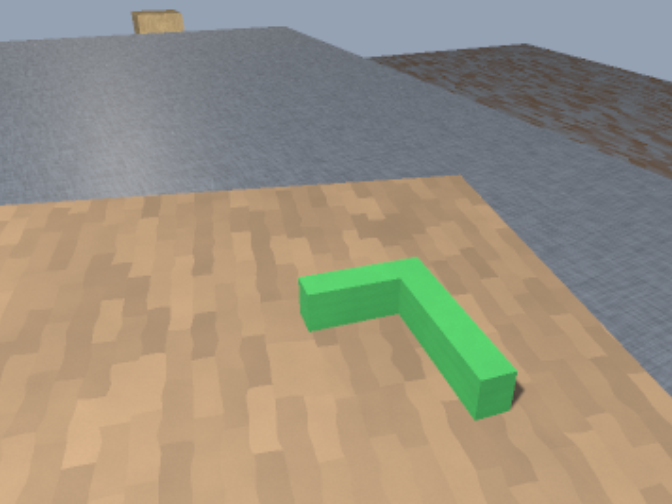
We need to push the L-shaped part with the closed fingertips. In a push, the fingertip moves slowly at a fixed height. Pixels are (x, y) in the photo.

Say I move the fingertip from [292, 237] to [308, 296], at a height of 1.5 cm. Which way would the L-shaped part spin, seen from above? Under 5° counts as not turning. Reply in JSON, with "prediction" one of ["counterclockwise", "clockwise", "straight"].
{"prediction": "counterclockwise"}

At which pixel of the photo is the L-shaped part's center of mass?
[410, 317]
